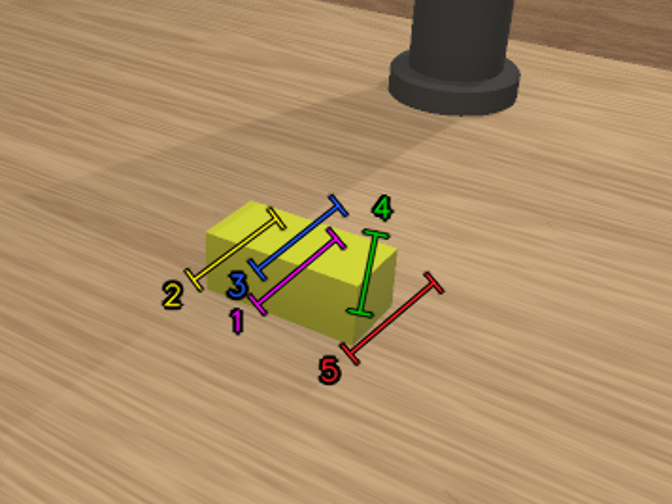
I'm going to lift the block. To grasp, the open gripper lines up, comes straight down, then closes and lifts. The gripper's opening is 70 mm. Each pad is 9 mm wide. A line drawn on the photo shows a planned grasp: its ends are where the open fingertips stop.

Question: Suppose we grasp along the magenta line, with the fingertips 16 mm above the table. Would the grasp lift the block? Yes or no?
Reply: Yes
